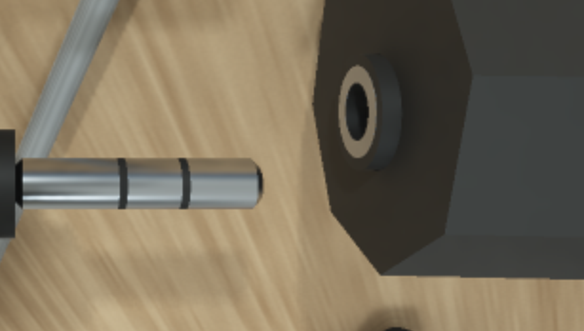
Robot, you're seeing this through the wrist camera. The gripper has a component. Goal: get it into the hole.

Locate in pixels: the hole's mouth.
(356, 111)
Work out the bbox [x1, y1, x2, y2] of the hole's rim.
[345, 82, 369, 140]
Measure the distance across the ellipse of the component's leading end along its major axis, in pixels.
36
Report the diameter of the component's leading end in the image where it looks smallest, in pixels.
11
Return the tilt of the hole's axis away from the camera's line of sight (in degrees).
68
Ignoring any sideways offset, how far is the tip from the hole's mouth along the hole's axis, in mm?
8.9 mm
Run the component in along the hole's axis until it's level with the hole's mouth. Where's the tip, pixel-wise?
(330, 184)
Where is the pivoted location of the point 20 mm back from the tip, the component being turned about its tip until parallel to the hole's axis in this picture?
(95, 180)
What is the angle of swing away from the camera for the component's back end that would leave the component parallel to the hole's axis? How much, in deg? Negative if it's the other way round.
+2
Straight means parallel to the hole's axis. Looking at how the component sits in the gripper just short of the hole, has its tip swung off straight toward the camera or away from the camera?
Its tip has swung 2° away from the camera.
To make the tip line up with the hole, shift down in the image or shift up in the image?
Up
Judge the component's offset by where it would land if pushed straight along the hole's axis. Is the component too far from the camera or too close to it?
Too far from the camera, by 8.5 mm.
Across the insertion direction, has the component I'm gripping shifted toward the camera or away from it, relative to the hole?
It has shifted away from the camera.
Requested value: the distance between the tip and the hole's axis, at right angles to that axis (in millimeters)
12.1
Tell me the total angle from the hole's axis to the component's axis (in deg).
2
